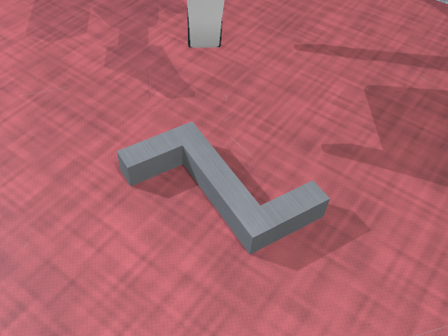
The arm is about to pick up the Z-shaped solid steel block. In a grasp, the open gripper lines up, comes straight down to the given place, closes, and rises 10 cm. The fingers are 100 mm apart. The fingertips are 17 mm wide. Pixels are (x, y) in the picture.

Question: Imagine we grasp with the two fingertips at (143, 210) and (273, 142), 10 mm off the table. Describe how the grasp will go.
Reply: It's held firmly, and lifts cleanly.
